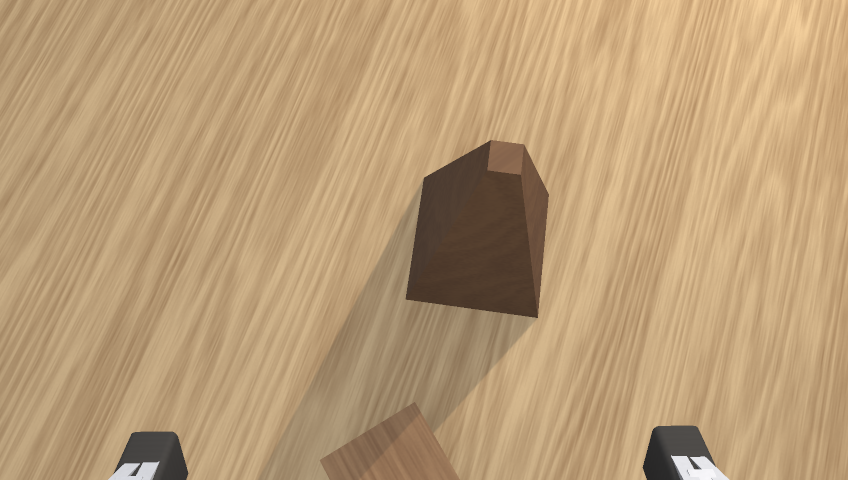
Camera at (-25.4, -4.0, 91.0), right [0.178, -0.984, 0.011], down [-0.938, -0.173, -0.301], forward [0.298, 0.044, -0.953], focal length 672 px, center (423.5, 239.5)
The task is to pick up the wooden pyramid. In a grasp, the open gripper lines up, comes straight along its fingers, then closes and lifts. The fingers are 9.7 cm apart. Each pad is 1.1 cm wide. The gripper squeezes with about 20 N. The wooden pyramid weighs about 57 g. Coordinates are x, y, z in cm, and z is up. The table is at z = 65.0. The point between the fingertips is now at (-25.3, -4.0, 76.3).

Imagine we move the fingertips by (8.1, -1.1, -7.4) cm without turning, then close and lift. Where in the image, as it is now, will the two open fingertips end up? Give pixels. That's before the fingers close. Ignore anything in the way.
(350, 219) and (628, 217)

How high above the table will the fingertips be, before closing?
3.9 cm

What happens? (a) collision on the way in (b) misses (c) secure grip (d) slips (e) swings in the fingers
c
